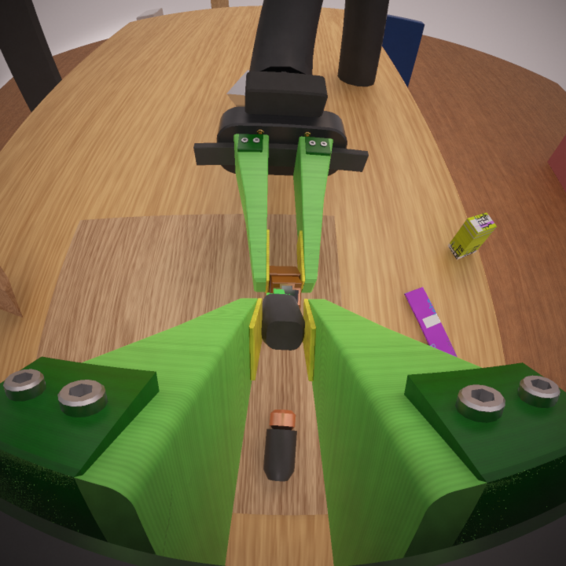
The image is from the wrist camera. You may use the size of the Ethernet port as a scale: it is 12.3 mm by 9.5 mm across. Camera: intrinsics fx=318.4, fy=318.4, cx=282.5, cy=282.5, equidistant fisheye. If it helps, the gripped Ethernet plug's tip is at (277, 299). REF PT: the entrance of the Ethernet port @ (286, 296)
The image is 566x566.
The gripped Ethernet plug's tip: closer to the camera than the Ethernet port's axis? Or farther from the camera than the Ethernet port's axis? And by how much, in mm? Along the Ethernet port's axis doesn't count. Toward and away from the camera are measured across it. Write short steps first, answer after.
Leading end at (277, 299), Ethernet port at (286, 296)
Gap along the axis ≈ 8.7 mm
Pushed straight in, it lands at (276, 295)
Its miss has a component of 3.6 px closer to the camera
Scale that way ≈ 1.82 px/mm
Offset = 3.6 / 1.82 = 2.0 mm
So: closer, 2.0 mm

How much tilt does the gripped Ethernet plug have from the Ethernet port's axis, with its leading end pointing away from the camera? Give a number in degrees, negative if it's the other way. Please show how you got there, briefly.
If it were straight, the gripped Ethernet plug would be seen about 17° from end-on
It's seen about 14° from end-on
Its tail end leans 17 - 14 = 3° closer to the camera, so its leading end points farther from the camera
So: +3
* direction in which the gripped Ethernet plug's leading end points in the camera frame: [-0.06, -0.19, 0.98]
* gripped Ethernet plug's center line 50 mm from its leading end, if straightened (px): (285, 340)
